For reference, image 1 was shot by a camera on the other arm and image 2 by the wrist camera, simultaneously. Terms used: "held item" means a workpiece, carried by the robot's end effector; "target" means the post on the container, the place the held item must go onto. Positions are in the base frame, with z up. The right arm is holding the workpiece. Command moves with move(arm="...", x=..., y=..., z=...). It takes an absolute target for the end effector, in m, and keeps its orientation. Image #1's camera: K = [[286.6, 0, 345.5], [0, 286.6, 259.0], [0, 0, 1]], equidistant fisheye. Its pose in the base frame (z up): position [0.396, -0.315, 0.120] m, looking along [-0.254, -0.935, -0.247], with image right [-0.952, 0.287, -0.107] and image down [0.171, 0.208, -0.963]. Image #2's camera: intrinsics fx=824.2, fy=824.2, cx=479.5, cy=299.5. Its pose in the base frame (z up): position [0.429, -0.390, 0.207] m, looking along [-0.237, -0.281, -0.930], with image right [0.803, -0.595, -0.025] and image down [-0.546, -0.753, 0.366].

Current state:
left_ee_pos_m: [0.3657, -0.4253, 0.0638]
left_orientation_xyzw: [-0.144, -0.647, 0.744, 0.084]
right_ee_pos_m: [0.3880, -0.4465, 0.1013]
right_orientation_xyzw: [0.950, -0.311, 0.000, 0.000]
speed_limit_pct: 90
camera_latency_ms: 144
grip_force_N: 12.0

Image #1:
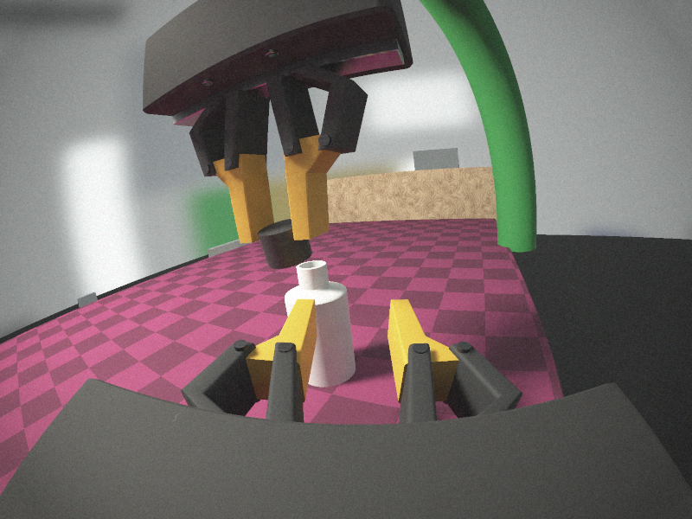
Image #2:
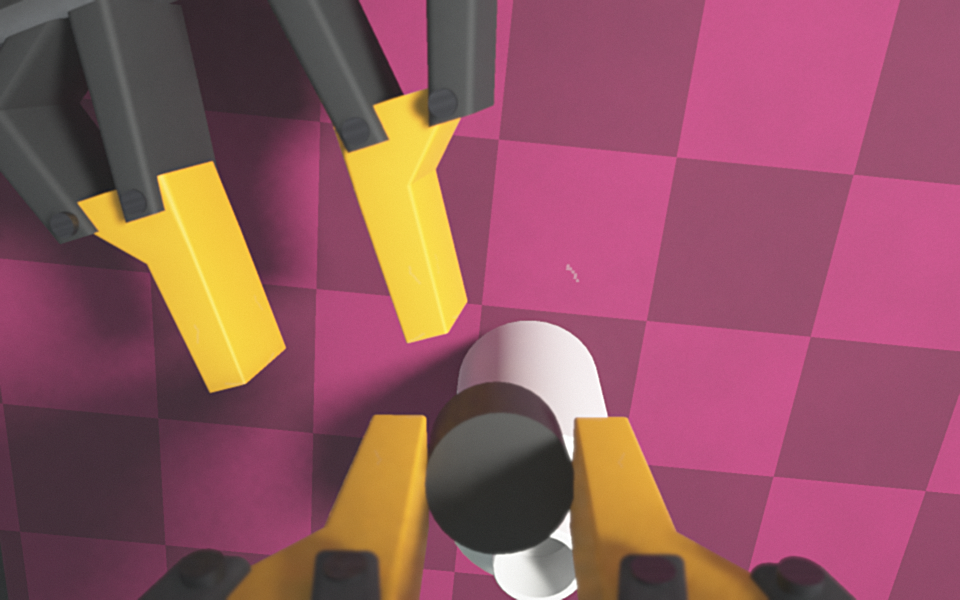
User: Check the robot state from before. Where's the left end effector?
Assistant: [0.3657, -0.4253, 0.0638]

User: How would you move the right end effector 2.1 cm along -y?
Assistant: move(arm="right", x=0.3880, y=-0.4675, z=0.1013)

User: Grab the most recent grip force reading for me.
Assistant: 12.0 N

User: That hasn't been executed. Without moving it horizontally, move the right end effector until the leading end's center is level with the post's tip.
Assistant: move(arm="right", x=0.3880, y=-0.4465, z=0.0878)
